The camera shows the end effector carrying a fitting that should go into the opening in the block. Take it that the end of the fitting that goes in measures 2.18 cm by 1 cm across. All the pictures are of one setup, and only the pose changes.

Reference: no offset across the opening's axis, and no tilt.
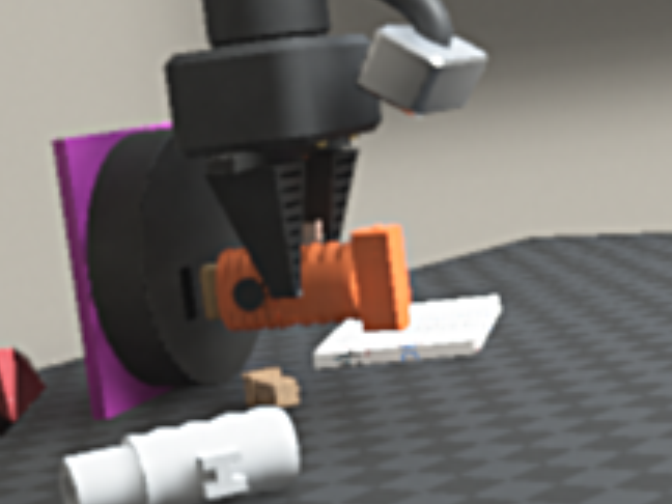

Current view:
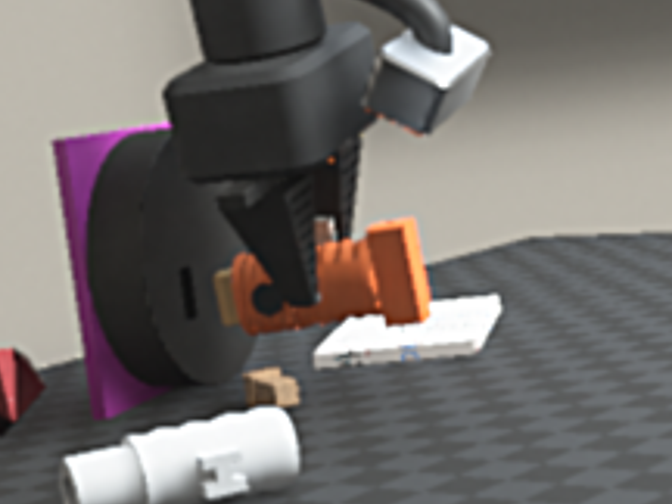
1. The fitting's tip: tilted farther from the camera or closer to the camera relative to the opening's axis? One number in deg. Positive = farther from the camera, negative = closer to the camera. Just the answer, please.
-3.1
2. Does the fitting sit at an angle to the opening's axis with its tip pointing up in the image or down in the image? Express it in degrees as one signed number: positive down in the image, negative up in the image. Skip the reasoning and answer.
3.7
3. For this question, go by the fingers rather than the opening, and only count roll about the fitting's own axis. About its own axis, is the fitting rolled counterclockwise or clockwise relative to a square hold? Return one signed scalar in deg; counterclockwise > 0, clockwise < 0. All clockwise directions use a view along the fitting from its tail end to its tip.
-7.8
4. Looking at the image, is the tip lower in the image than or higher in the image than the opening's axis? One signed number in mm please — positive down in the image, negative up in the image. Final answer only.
3.0
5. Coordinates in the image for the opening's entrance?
(188, 293)
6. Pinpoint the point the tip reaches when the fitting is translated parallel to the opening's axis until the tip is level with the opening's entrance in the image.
(190, 301)

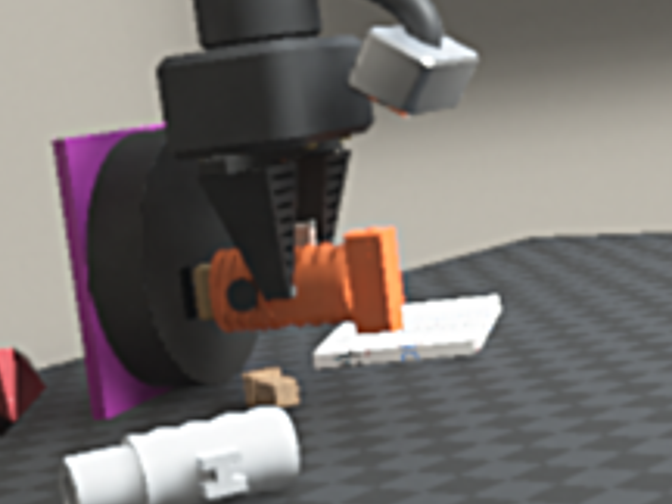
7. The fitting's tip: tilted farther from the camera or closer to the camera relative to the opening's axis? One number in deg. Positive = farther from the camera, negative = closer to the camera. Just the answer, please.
0.0
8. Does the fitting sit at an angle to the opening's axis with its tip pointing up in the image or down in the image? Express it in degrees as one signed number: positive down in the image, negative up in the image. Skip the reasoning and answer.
-0.5
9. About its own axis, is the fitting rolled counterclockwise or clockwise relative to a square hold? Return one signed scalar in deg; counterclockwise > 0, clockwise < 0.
0.0
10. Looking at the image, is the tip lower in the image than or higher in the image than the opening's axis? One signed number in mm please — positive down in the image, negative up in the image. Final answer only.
0.0
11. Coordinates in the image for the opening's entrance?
(188, 293)
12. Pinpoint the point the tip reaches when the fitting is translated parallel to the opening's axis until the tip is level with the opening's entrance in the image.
(188, 293)

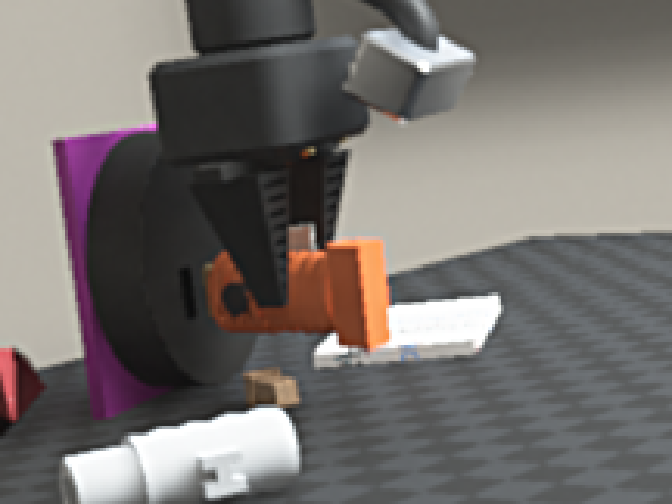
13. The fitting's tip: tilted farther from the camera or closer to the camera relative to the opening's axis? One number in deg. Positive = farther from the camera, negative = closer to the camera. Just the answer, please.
15.6
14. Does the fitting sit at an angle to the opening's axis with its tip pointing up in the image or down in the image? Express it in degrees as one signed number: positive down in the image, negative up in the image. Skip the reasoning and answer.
-4.0
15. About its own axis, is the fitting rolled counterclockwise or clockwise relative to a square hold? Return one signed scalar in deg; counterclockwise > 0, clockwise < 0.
0.2
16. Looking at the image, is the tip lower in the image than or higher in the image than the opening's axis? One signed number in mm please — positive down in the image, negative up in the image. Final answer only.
-0.6
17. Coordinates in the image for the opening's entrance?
(188, 293)
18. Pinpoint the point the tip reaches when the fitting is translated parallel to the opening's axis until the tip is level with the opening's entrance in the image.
(192, 292)

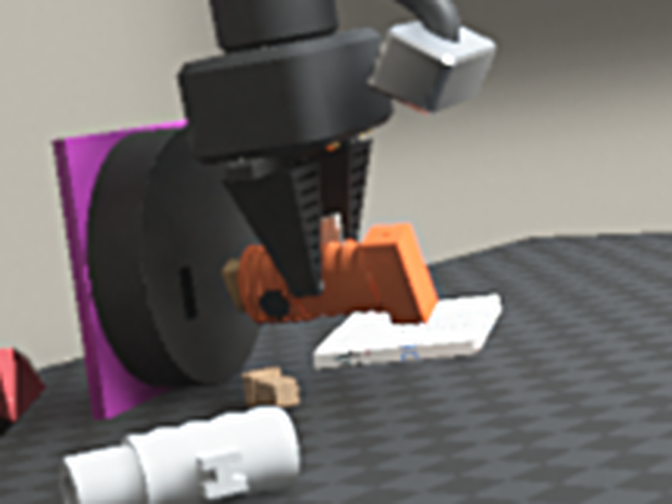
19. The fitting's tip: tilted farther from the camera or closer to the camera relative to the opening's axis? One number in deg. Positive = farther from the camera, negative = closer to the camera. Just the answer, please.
4.0
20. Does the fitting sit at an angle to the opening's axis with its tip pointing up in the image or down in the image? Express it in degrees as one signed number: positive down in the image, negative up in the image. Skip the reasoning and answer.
-0.4
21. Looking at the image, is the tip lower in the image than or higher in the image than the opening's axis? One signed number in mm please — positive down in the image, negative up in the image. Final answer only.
-1.5
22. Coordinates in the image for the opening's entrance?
(188, 293)
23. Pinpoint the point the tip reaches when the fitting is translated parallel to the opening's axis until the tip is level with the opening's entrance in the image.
(204, 288)

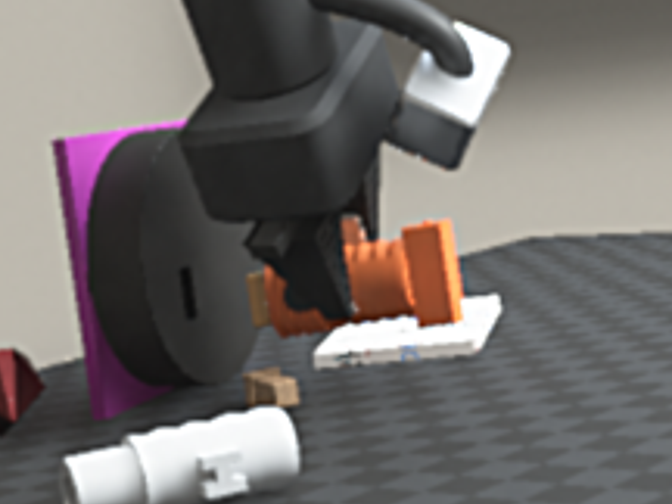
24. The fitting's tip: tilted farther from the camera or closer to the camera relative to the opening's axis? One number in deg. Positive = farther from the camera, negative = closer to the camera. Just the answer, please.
-3.5
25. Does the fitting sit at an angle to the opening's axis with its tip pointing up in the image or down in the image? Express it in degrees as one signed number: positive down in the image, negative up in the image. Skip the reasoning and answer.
4.0
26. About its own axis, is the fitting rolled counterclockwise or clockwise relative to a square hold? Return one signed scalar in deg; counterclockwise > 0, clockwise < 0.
-30.1
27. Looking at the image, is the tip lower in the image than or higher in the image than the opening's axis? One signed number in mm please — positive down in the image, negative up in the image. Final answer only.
4.8
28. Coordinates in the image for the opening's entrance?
(188, 293)
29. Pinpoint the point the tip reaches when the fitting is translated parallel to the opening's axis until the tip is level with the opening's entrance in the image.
(191, 305)

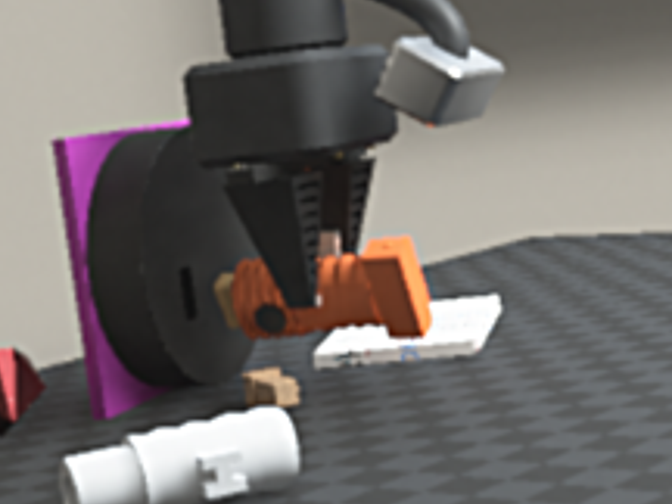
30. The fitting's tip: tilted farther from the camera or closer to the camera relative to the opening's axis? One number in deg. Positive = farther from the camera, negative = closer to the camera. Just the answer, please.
0.0
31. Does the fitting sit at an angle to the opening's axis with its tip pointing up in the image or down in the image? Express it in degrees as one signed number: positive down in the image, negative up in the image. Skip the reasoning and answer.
0.0
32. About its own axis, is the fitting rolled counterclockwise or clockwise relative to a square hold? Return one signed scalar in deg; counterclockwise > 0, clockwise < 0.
25.2
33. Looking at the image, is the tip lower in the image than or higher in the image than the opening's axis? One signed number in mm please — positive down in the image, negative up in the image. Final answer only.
4.2
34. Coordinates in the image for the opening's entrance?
(188, 293)
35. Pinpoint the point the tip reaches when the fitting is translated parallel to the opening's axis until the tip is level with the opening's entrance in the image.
(195, 303)

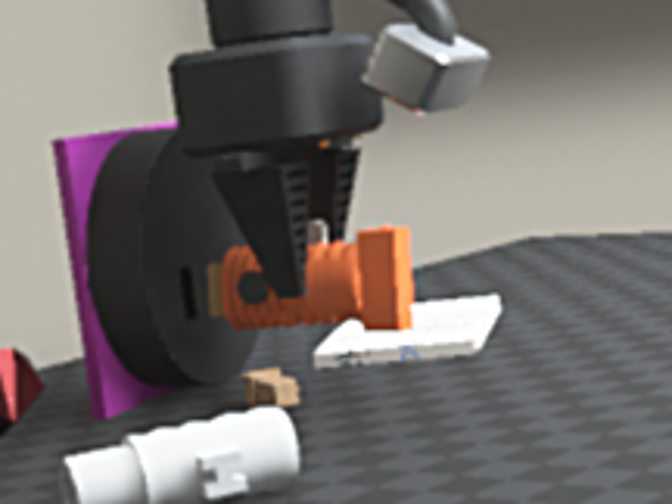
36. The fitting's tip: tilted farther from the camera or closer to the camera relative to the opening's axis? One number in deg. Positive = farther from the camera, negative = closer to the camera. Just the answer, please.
1.3
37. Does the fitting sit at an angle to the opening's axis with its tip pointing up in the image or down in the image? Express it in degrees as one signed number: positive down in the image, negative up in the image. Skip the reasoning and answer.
-0.7
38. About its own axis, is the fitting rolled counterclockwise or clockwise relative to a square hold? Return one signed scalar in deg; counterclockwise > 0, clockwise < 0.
-8.4
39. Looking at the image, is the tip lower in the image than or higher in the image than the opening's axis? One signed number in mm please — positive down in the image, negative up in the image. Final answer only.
-0.6
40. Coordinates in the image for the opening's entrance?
(188, 293)
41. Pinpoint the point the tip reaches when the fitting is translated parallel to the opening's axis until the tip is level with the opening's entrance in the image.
(191, 292)
